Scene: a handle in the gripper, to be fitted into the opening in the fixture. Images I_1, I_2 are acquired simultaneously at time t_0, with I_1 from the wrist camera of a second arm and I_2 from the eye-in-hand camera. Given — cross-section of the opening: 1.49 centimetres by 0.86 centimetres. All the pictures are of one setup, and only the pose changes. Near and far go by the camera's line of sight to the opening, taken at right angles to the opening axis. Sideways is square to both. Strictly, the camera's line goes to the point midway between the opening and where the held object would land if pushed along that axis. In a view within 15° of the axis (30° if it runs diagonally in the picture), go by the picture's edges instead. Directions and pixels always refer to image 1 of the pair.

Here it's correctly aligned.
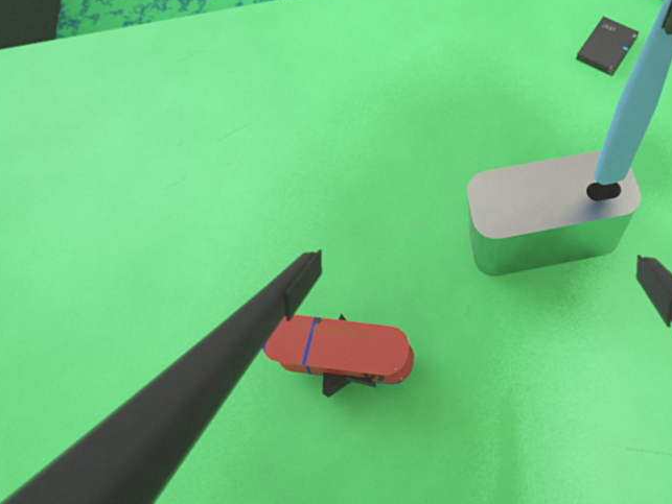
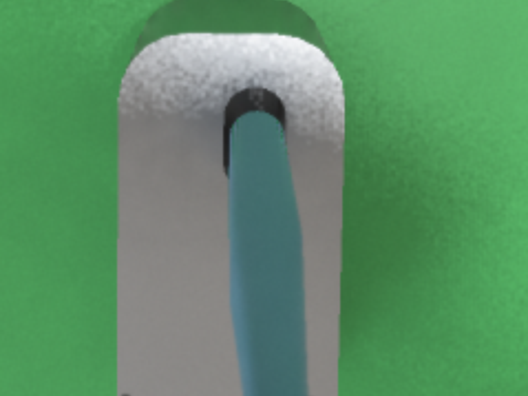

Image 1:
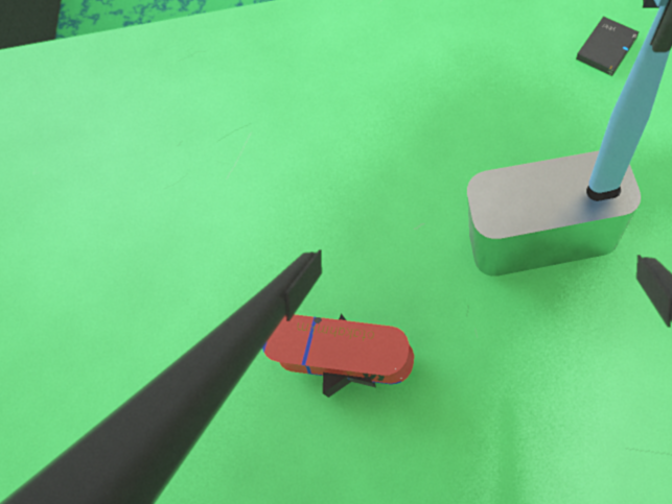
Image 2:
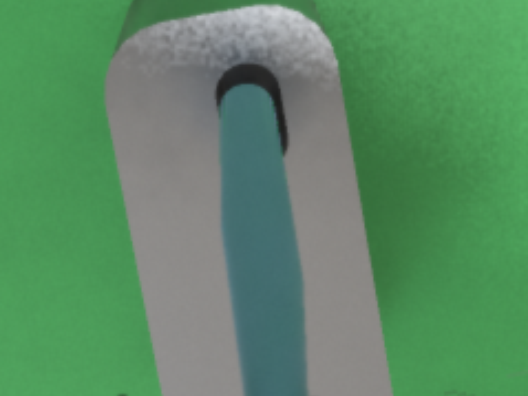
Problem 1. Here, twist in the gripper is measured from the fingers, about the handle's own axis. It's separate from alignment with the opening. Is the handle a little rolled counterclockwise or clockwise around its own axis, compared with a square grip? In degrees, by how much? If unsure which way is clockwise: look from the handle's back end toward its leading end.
Counterclockwise, 10.9°
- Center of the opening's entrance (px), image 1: (603,190)
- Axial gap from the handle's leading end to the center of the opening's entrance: 2.7 mm

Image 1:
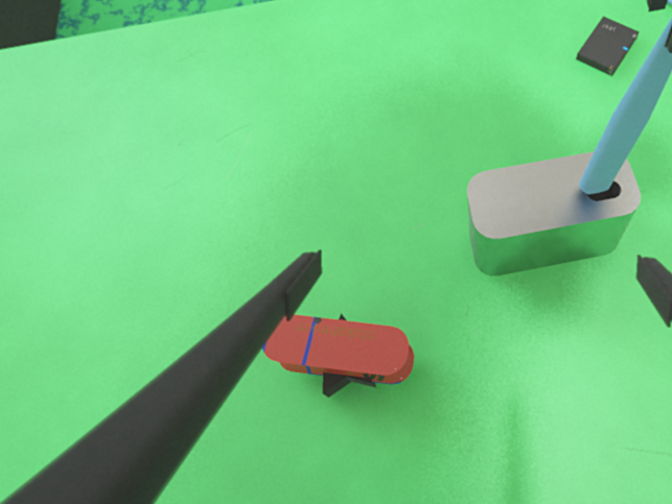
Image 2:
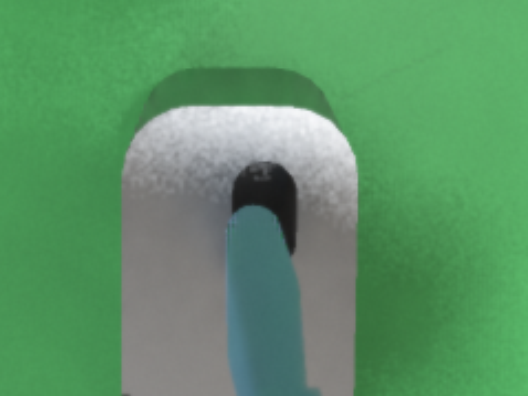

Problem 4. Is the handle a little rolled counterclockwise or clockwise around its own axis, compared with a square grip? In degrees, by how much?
Counterclockwise, 0.3°
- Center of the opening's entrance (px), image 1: (603,190)
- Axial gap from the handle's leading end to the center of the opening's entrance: 0.5 mm

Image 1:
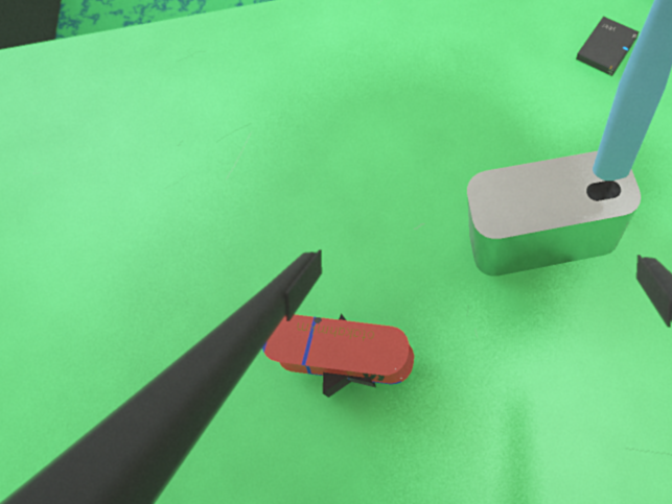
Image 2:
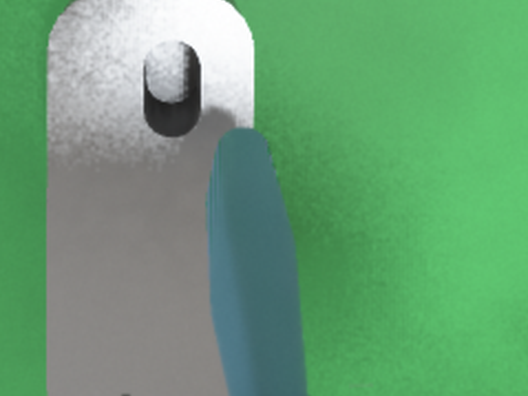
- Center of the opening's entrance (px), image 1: (603,190)
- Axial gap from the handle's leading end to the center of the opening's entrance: 32.3 mm

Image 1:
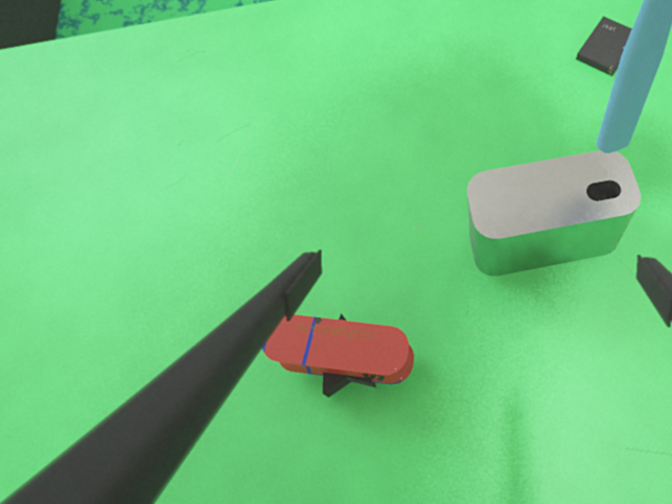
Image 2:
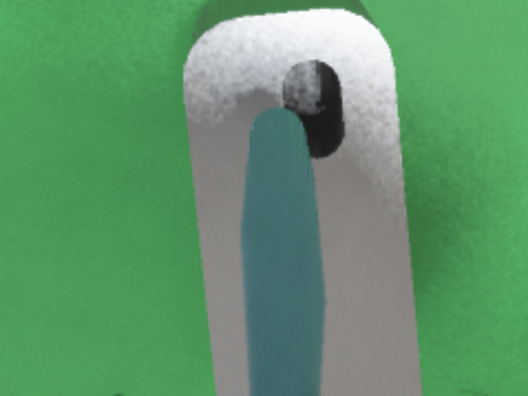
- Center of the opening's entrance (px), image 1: (603,190)
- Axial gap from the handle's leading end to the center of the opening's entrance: 27.2 mm
